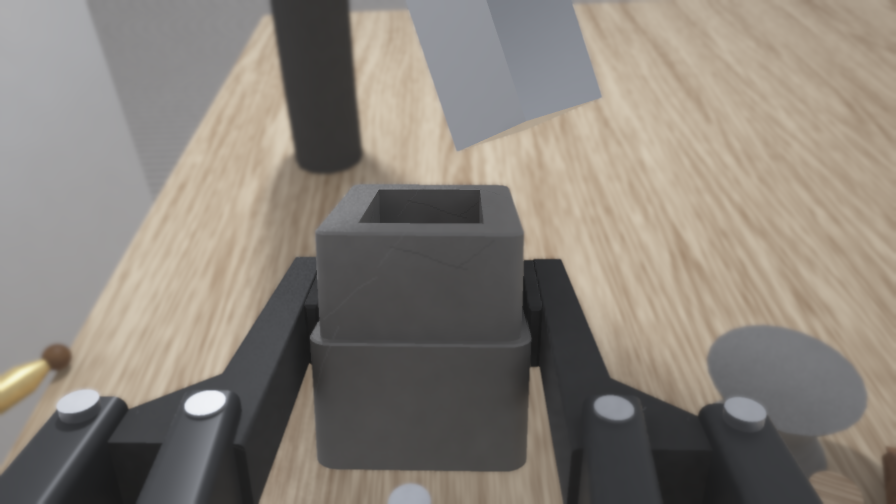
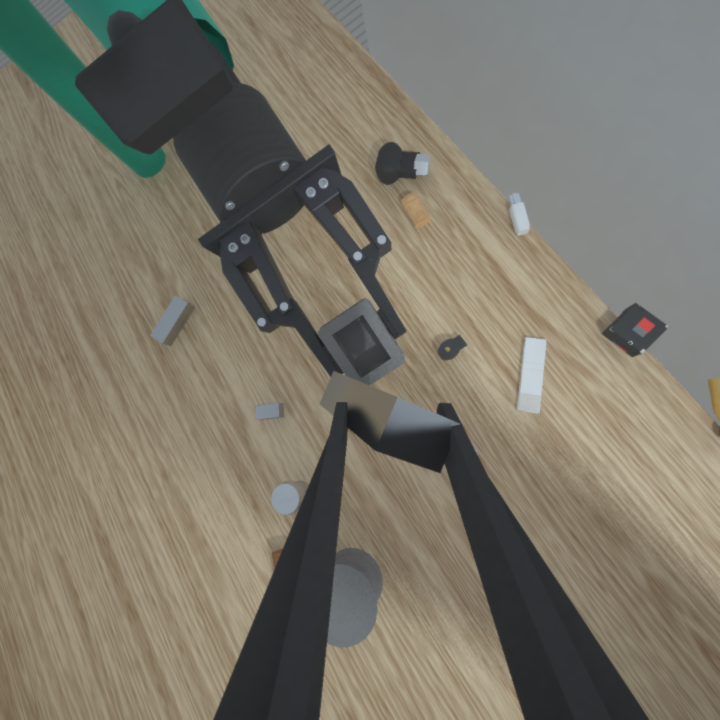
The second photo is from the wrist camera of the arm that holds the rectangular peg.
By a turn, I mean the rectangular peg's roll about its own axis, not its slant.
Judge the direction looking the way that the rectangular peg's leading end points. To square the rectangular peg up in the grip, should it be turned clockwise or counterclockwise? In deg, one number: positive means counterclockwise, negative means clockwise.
+24
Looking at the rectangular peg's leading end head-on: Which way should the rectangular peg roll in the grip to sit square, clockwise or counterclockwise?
Clockwise
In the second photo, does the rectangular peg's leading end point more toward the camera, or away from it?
Away
